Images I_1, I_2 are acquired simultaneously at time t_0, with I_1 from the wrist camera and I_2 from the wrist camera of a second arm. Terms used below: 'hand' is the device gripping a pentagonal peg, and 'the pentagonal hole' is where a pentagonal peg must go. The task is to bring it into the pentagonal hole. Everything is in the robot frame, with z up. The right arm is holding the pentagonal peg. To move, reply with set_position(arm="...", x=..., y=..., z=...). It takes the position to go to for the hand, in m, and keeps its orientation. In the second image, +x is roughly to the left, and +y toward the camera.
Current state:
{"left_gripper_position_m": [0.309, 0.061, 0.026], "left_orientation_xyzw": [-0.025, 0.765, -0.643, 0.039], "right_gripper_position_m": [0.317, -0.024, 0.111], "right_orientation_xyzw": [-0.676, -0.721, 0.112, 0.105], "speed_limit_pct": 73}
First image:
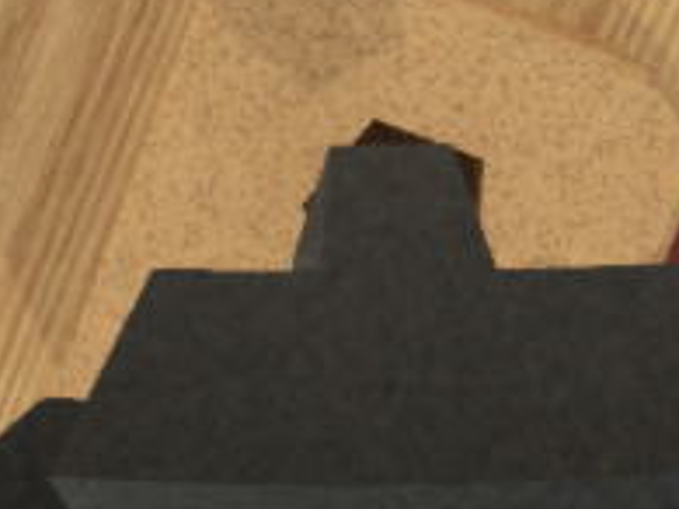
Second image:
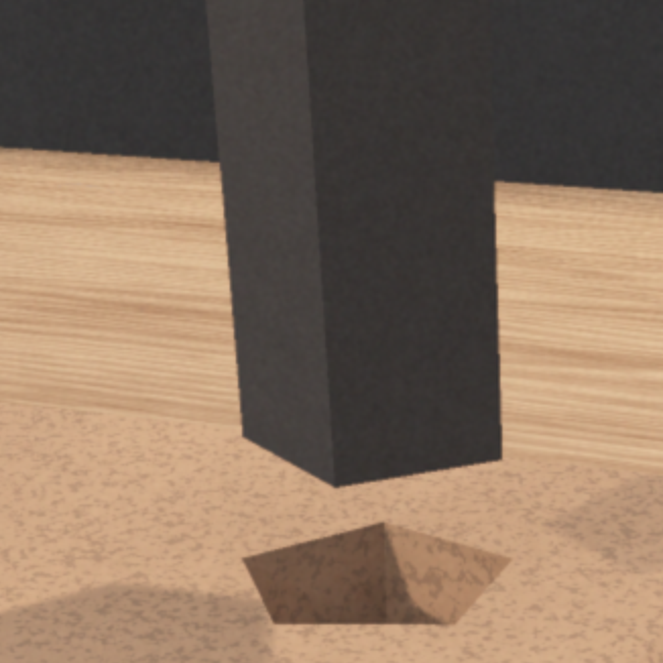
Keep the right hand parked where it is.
set_position(arm="right", x=0.317, y=-0.024, z=0.111)

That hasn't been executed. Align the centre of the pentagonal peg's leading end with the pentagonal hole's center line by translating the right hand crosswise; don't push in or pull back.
set_position(arm="right", x=0.318, y=-0.023, z=0.111)
